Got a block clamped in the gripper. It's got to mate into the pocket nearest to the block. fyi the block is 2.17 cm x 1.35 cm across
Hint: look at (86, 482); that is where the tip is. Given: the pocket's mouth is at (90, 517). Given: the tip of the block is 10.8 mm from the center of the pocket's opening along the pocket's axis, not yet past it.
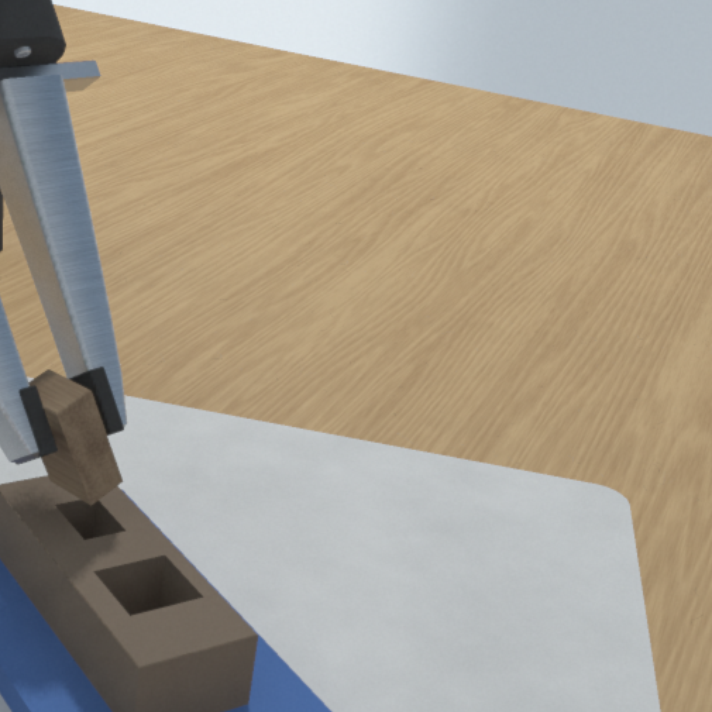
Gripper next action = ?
Tilt the block's top 19° right and 10° away from the camera, pivoting on its tip. Roll it 13° clockwise, as seen from its top. Move the block 1.7 mm right and 4.0 mm towards the camera. Then push it straight in.
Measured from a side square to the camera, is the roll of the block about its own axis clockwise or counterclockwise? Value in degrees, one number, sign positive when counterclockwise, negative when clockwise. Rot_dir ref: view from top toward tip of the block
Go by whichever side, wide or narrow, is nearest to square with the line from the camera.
26
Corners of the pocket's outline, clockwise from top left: (54, 504), (95, 496), (126, 530), (84, 540)
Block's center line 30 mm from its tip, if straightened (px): (91, 397)
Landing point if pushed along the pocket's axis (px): (85, 511)
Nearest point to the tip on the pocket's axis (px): (91, 488)
